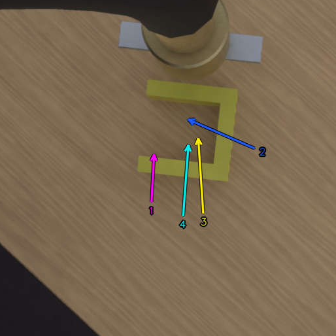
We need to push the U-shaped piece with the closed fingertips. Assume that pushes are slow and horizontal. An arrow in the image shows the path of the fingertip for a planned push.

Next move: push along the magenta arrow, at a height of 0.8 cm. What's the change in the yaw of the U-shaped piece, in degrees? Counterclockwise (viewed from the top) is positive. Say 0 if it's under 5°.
-12
